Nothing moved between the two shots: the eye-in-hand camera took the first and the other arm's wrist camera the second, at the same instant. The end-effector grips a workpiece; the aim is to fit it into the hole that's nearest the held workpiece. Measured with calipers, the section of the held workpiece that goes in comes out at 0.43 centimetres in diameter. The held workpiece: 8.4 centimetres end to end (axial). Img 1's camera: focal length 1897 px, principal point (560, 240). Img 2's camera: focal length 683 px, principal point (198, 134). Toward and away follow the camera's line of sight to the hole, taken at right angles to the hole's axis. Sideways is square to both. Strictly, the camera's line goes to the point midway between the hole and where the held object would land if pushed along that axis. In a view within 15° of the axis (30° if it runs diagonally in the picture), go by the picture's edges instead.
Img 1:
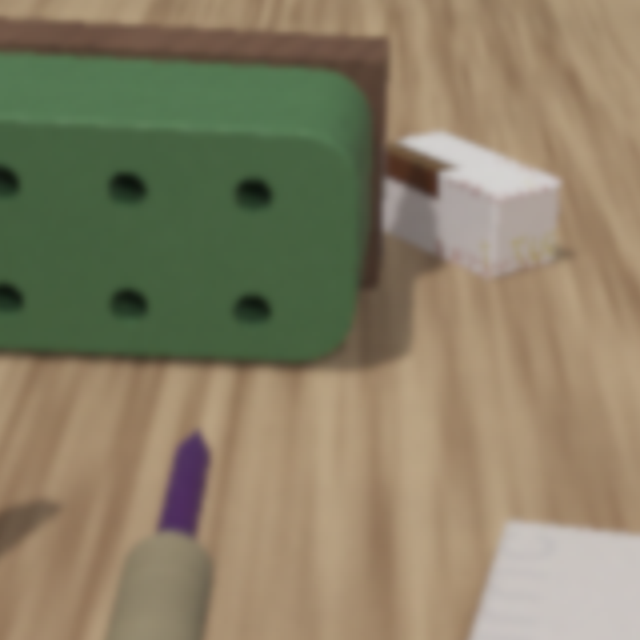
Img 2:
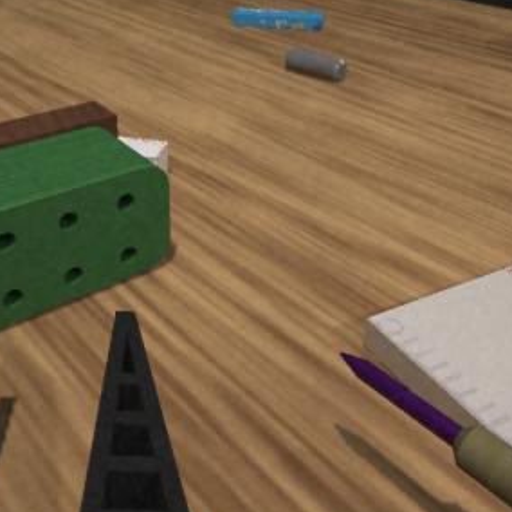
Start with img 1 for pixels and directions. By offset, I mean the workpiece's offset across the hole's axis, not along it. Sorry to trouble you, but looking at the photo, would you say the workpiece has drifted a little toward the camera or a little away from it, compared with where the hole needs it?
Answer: toward
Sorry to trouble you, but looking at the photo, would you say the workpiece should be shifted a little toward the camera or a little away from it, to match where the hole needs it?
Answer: away
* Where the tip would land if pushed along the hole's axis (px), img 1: (278, 183)
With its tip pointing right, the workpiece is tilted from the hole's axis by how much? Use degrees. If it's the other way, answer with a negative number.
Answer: -3
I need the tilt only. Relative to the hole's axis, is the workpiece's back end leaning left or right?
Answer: Right
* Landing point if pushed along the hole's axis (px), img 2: (136, 193)
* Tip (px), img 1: (198, 430)
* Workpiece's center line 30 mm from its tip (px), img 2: (463, 441)
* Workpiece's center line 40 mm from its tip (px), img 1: (158, 620)
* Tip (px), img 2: (340, 353)
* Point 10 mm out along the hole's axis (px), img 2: (142, 216)
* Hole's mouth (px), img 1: (253, 195)
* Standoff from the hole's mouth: 88.1 mm
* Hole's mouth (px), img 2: (125, 202)
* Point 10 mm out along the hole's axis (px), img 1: (245, 217)
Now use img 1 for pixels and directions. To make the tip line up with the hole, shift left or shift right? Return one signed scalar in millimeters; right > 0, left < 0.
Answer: -3.1
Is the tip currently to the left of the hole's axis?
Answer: No
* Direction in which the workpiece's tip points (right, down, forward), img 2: [-0.61, -0.32, 0.72]
